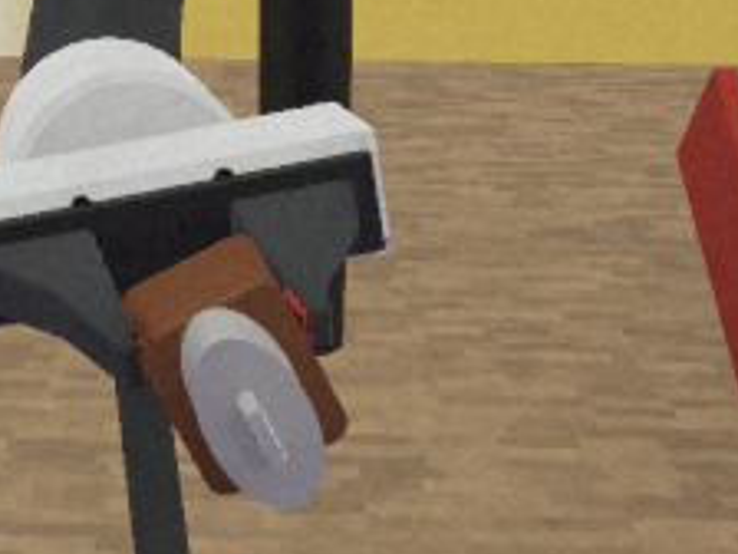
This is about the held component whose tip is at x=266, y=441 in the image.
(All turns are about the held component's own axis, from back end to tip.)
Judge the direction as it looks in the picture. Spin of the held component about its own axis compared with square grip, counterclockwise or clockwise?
Counterclockwise
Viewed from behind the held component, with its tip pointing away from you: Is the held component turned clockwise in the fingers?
Yes
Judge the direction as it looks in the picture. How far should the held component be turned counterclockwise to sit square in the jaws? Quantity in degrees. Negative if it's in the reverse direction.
-18
